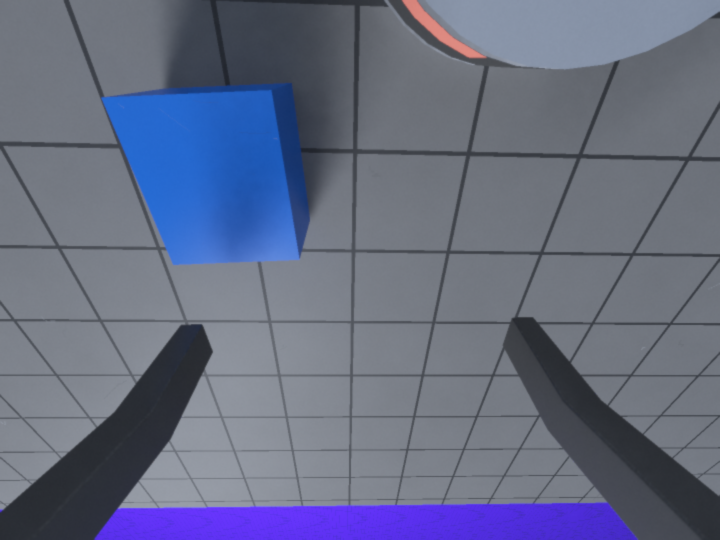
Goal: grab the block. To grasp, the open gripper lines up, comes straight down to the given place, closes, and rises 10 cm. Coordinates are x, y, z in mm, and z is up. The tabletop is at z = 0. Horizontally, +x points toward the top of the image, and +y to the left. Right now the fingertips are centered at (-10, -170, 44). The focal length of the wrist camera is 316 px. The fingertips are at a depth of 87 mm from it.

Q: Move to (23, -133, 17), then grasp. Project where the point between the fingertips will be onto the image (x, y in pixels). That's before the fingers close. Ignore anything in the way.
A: (229, 188)

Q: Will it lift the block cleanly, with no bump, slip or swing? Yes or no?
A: Yes
